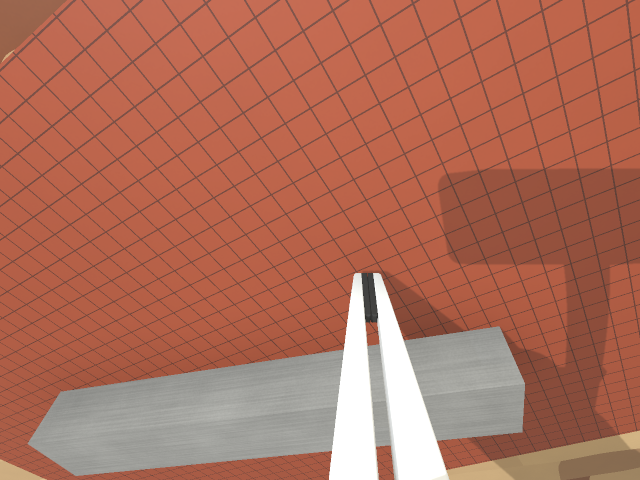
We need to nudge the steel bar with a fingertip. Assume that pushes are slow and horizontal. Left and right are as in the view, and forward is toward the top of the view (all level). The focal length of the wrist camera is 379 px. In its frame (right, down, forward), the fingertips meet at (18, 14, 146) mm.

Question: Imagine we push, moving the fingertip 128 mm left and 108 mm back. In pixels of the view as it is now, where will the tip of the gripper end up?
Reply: (124, 414)

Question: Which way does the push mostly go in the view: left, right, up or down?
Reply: left

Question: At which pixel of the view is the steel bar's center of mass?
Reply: (263, 409)

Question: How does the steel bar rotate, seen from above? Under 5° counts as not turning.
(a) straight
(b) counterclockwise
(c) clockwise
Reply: b

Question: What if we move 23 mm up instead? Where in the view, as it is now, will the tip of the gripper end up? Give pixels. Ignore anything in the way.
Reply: (371, 321)

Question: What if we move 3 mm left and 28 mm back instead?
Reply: (354, 324)

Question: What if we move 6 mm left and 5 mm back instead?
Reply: (349, 284)
